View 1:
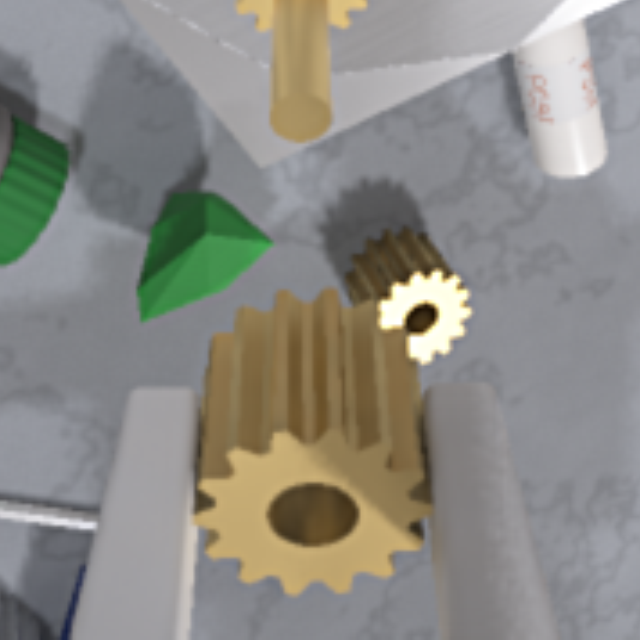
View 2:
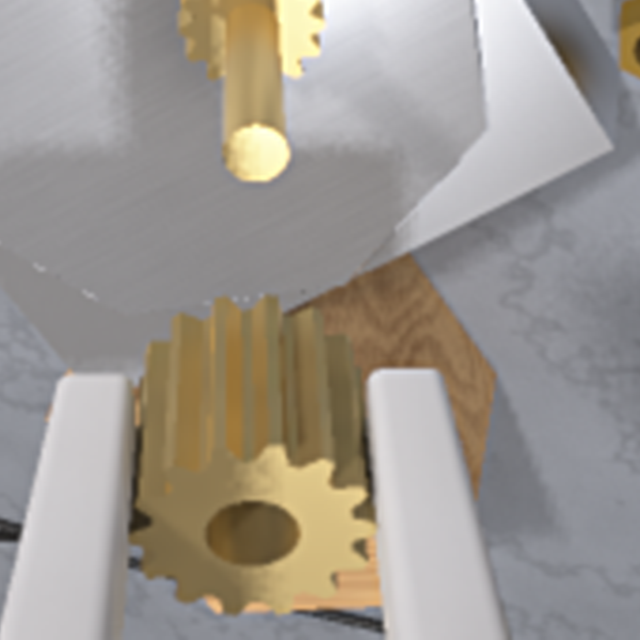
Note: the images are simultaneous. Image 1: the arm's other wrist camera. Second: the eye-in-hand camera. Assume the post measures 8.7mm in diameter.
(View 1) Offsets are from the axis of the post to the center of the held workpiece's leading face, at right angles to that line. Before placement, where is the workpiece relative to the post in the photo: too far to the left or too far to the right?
It's too far to the right.
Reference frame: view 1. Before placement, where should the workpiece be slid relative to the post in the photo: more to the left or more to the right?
It should be slid more to the left.
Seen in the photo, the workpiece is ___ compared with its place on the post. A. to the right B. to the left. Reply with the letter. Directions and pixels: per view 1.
A
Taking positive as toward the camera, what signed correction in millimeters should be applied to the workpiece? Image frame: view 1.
+1.0 mm
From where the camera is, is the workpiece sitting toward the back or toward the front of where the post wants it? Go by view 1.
back
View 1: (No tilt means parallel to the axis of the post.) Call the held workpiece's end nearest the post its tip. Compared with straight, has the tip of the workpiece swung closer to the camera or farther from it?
farther
